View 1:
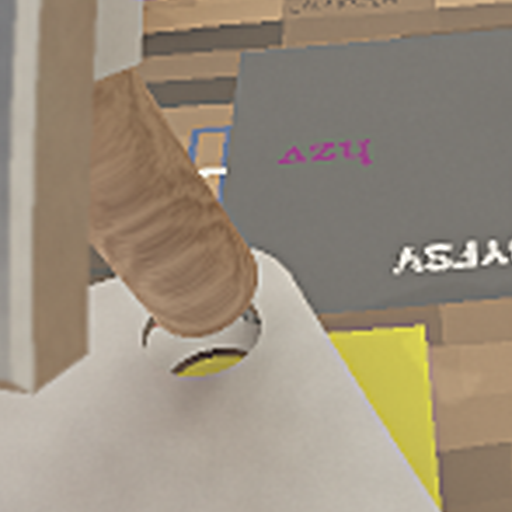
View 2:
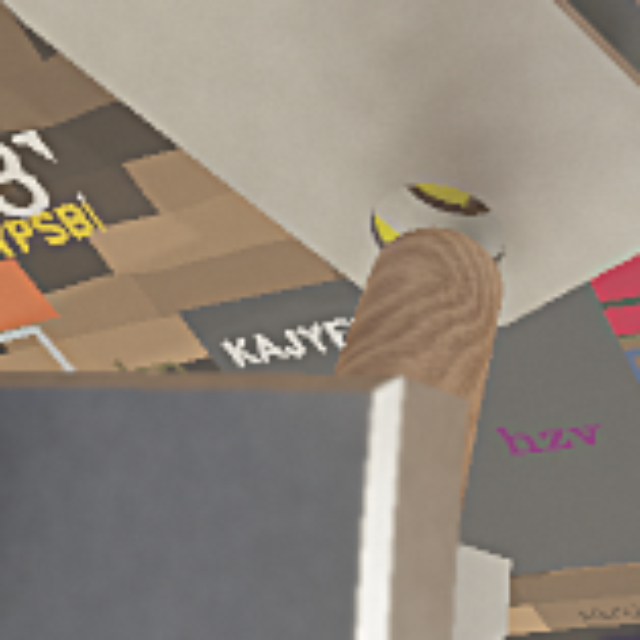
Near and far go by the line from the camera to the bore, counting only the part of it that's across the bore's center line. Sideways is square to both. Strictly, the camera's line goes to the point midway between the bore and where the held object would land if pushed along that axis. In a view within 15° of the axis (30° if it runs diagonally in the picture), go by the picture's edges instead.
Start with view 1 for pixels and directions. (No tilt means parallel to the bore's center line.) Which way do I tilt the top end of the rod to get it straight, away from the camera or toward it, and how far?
Away from the camera, 12 degrees
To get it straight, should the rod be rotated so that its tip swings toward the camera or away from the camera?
Toward the camera
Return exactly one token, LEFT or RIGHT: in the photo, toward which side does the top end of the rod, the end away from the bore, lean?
LEFT
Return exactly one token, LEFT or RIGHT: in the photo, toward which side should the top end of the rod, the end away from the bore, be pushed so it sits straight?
RIGHT
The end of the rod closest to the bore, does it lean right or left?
It leans right.
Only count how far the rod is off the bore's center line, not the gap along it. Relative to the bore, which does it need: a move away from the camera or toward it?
toward
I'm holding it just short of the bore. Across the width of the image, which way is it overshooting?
To the right.
